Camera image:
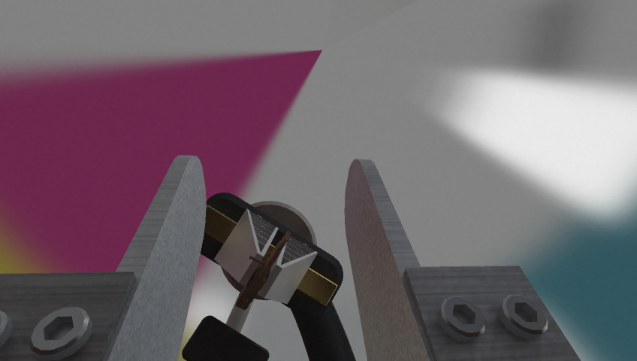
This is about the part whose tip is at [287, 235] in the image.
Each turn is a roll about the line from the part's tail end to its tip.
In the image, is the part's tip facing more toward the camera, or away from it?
toward
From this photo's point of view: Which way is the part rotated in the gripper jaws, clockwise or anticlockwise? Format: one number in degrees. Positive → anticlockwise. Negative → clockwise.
8.8
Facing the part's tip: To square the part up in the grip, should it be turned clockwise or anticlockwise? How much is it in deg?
clockwise, 8.8°
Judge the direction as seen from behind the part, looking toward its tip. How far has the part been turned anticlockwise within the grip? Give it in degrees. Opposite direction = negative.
-8.8
